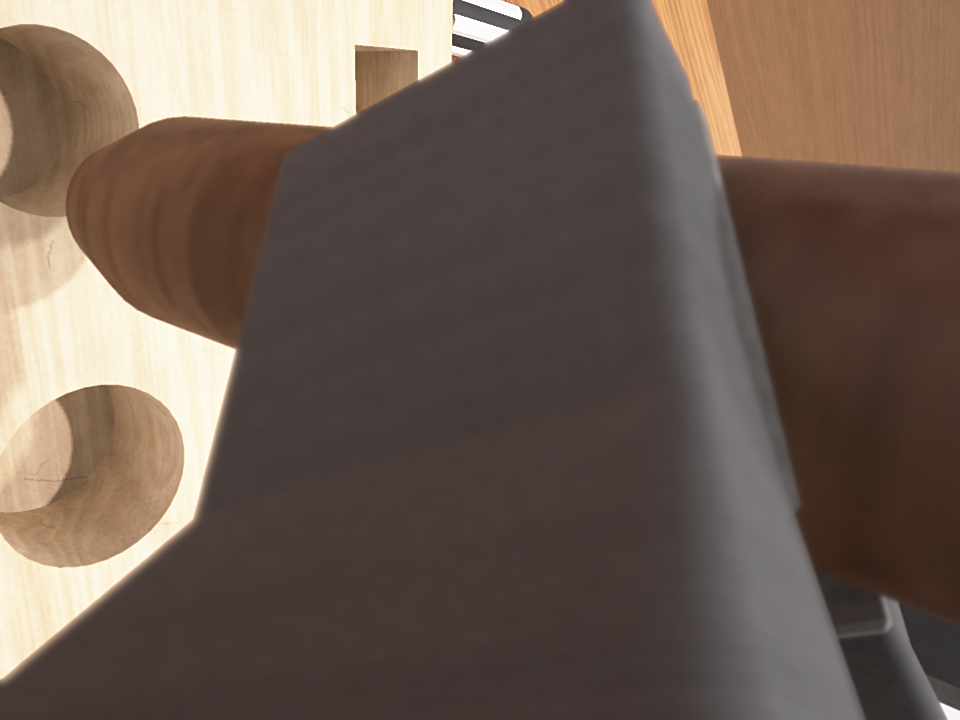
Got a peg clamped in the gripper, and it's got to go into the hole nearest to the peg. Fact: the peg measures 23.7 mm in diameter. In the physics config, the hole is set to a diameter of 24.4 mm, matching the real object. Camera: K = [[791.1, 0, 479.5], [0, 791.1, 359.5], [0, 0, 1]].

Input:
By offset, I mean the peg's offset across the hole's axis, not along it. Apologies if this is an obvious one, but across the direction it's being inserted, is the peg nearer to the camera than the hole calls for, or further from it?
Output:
further
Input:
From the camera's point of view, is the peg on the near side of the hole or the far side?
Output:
The far side.
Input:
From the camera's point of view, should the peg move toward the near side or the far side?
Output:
Toward the near side.
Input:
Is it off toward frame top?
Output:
No
